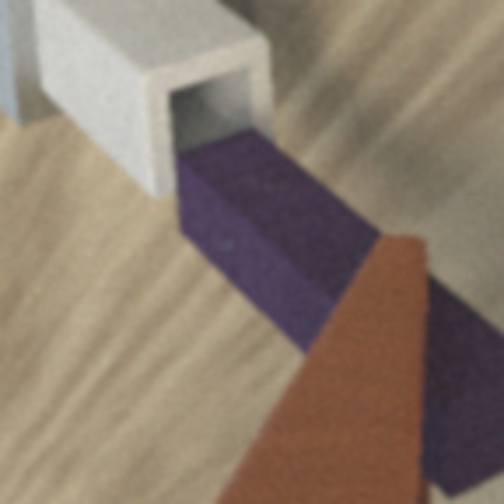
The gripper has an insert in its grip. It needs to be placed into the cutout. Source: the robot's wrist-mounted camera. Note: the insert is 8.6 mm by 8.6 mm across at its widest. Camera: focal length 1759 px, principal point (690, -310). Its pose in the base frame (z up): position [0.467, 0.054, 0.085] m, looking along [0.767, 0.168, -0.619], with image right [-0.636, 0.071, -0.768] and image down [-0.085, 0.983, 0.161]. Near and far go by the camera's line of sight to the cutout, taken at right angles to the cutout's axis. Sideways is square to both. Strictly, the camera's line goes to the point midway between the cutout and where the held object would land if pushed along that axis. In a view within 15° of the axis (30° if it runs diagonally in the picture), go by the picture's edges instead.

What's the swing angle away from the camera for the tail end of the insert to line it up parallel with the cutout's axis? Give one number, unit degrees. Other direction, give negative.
-1

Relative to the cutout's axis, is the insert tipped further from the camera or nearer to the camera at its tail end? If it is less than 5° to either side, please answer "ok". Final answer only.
ok

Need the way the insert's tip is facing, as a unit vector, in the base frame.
[0.99, -0.12, 0.01]

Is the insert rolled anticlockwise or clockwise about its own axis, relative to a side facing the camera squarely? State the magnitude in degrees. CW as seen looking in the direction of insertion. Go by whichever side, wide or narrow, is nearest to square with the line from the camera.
clockwise, 35°

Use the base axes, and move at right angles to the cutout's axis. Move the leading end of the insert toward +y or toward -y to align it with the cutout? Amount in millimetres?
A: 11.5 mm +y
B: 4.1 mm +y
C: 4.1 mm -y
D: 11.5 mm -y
C

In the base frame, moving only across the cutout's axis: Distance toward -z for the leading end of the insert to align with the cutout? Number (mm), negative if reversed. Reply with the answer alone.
1.9

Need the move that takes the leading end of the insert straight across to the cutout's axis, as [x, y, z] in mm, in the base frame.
[-0.4, -4.1, -1.9]
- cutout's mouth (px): (212, 117)
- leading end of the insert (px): (216, 178)
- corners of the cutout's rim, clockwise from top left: (167, 91), (249, 64), (255, 143), (173, 171)
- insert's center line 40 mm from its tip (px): (433, 374)
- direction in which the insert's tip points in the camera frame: [-0.65, -0.20, 0.74]
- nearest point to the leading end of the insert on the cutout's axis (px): (232, 134)
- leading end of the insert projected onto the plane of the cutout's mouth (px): (197, 160)
